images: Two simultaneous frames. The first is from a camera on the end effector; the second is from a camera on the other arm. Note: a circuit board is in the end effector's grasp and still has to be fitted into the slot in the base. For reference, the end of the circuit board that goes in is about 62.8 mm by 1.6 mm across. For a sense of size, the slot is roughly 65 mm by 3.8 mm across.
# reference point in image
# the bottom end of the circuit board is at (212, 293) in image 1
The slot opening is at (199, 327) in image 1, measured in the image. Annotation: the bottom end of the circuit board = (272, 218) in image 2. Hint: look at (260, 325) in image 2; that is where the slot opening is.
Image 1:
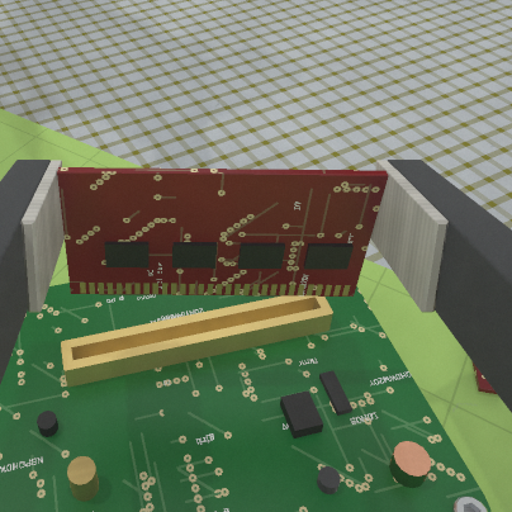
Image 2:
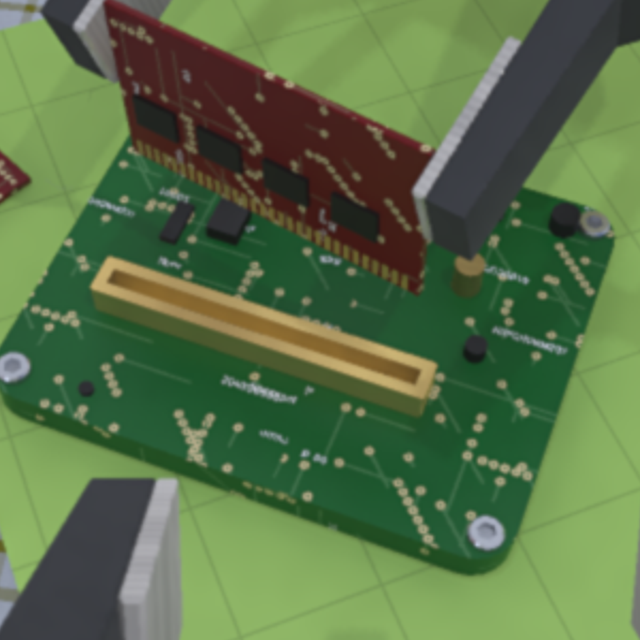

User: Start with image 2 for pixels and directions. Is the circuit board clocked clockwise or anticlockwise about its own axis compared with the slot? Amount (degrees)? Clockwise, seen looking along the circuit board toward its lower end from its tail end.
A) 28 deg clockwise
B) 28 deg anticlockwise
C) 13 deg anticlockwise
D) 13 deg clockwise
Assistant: D
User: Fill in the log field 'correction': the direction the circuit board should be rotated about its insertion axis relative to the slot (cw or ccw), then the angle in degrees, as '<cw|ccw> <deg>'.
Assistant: ccw 13
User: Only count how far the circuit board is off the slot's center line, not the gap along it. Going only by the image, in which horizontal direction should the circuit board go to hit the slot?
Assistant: Leftward
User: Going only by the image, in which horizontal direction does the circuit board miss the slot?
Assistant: Rightward
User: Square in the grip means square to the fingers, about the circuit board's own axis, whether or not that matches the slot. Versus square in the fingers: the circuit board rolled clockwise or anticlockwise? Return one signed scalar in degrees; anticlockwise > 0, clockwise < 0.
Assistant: 0
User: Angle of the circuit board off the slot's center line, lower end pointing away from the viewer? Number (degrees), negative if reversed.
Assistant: -1
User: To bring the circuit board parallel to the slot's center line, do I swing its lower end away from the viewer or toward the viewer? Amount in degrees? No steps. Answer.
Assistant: 1 deg away
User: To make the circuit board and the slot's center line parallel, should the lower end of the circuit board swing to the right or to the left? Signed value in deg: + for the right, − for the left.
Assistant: -2
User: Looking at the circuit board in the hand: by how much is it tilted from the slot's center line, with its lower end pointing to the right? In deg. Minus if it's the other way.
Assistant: +2
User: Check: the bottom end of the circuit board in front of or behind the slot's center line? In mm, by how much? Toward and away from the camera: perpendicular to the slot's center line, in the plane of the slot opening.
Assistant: 8 mm behind
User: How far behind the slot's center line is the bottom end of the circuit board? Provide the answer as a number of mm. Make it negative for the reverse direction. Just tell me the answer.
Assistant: +8
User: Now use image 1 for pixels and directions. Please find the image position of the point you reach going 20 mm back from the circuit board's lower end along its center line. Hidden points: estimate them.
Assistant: (217, 228)
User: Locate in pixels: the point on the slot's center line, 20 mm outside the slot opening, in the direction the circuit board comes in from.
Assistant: (199, 274)
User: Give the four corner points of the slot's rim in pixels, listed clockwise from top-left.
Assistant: (71, 347), (315, 296), (321, 308), (72, 360)
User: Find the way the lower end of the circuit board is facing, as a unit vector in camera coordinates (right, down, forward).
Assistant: [-0.01, 0.80, 0.59]
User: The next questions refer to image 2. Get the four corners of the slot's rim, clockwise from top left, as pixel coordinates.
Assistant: (114, 268), (421, 369), (415, 385), (105, 282)
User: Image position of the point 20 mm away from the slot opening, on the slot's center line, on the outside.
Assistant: (258, 262)
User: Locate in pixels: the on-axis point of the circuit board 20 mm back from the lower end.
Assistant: (266, 139)
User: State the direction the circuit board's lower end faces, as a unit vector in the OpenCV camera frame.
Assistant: [0.03, 0.49, 0.87]
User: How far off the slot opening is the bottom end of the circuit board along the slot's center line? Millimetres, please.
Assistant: 23 mm
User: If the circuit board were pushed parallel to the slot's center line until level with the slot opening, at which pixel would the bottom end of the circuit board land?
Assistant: (273, 292)
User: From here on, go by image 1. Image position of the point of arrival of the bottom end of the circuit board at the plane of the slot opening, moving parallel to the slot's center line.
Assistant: (210, 354)
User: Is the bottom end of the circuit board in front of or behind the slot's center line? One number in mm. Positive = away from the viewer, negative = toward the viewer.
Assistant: -8
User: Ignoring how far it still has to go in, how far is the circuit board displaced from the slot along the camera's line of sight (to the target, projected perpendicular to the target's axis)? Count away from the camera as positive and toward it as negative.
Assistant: -8 mm
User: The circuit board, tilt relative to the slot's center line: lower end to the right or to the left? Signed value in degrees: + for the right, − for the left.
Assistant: -2
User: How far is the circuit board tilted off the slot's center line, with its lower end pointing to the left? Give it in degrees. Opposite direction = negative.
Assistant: +2
